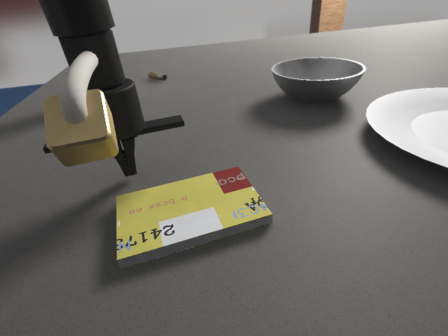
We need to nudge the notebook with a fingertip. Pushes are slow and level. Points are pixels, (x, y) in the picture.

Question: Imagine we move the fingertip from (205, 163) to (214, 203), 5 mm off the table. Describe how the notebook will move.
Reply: It slides, and turns clockwise by about 20° (seen from above).
